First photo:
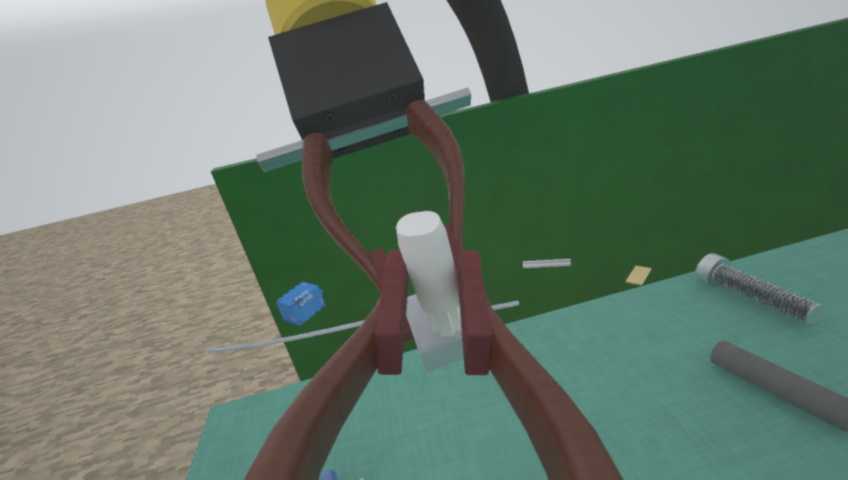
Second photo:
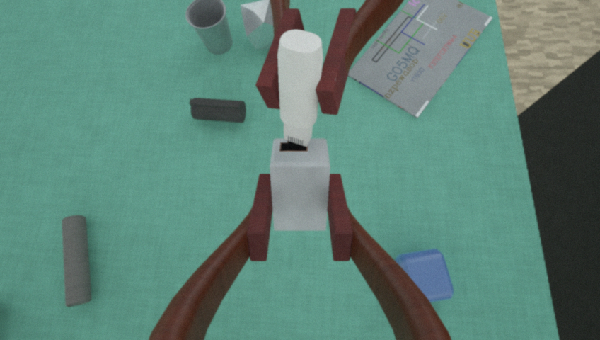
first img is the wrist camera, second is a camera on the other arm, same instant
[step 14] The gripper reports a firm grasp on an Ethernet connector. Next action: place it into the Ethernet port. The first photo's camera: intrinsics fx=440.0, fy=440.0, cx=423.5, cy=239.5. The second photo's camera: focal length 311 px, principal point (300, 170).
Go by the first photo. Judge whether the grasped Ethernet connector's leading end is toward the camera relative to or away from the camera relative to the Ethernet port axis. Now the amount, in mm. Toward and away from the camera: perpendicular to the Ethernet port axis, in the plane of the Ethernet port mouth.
Toward, 4.1 mm

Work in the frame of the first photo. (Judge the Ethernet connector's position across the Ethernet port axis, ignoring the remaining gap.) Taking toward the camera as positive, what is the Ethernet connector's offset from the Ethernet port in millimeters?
4.1 mm

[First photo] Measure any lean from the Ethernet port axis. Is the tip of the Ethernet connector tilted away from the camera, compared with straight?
No

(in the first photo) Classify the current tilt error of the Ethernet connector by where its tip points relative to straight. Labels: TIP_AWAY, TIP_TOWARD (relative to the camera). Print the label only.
TIP_TOWARD

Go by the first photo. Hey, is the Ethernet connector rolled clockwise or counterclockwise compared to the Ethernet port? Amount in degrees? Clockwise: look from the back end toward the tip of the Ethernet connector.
Clockwise, 20.3°

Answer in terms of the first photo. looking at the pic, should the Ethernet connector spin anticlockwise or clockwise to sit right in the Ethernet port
anticlockwise

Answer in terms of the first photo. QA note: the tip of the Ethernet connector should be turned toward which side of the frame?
Left

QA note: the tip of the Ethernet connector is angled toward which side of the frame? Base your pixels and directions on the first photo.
Right
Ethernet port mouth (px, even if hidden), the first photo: (449, 316)
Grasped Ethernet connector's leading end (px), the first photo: (448, 324)
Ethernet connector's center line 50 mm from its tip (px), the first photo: (419, 229)
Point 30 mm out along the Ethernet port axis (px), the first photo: (447, 290)
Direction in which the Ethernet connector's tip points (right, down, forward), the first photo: [0.22, 0.73, 0.65]
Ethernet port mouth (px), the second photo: (293, 146)
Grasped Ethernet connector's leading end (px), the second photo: (297, 138)
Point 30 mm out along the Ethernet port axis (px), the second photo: (292, 85)
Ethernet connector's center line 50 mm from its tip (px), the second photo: (300, 48)
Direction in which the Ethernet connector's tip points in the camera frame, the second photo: [-0.02, 0.53, 0.85]
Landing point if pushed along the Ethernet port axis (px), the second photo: (297, 142)
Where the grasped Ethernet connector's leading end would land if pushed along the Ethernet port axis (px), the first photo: (448, 326)

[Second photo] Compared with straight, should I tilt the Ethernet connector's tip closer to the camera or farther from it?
Closer to the camera.

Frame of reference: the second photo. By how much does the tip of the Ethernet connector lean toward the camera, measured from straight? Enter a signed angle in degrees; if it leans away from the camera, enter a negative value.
-22.4°
